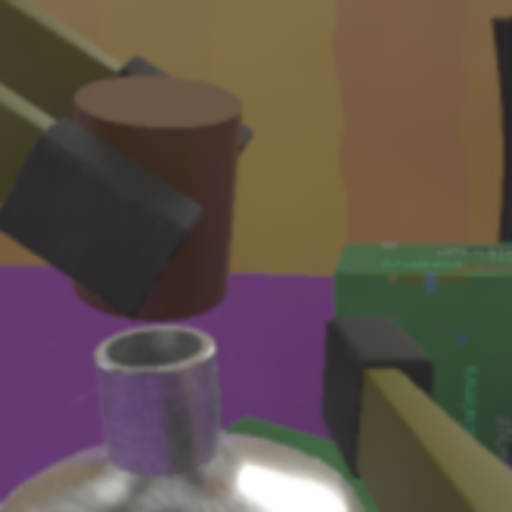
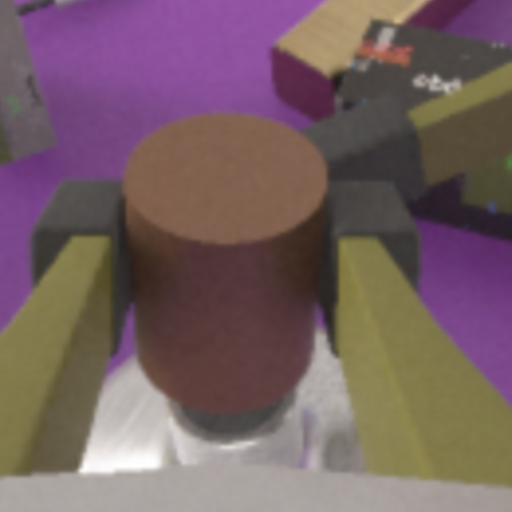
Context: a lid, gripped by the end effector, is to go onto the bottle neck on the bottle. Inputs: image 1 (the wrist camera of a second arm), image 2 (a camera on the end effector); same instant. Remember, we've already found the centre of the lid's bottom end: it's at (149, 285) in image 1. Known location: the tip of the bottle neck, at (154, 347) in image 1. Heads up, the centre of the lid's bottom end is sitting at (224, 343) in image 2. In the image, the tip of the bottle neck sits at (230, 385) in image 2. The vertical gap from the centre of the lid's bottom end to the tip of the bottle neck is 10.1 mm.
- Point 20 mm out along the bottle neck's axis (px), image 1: (141, 220)
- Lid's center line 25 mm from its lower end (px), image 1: (157, 124)
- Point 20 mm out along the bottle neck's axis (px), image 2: (216, 302)
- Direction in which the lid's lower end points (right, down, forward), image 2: [0.00, 0.78, 0.63]
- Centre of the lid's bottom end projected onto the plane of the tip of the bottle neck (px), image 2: (231, 383)
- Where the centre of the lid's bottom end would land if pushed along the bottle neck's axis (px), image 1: (155, 347)

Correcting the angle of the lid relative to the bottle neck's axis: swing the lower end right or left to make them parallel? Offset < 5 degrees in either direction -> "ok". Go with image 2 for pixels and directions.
Right

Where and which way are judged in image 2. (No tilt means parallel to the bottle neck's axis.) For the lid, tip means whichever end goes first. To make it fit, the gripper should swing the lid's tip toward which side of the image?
Right

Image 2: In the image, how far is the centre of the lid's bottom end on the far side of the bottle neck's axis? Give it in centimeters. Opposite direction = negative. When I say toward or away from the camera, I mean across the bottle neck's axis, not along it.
0.0

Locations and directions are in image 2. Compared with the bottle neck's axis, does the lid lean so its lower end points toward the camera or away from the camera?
Toward
